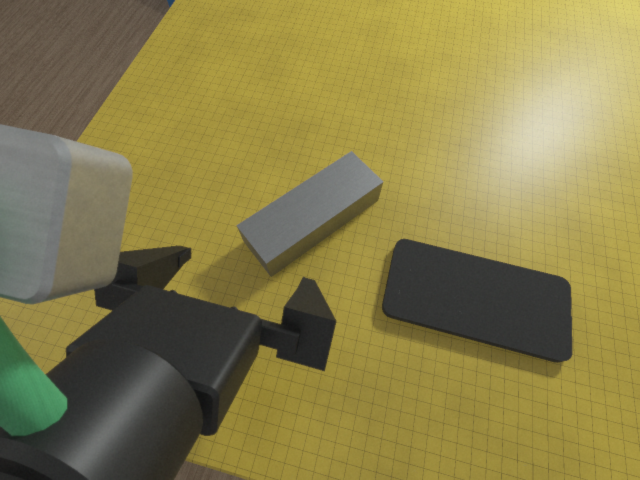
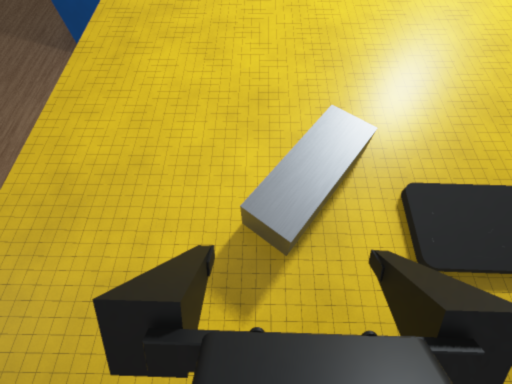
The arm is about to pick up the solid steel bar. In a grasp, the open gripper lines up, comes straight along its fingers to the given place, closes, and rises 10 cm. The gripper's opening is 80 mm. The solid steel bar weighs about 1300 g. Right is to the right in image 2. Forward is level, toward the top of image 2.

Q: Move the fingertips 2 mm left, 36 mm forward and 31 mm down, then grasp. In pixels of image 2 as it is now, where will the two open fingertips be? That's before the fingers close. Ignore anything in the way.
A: [221, 213] and [339, 216]

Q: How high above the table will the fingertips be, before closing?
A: 34 mm

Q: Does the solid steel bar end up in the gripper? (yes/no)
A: no
